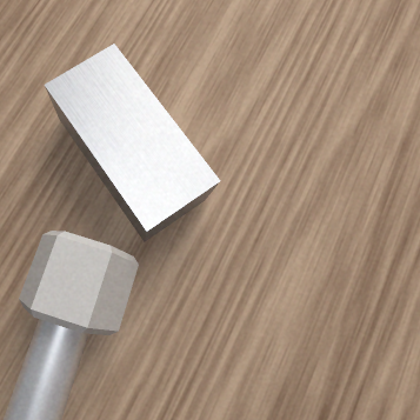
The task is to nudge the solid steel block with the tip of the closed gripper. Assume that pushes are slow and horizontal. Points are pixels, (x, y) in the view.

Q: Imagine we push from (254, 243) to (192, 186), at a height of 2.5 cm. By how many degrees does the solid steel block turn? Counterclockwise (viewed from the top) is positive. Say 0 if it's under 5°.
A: 0
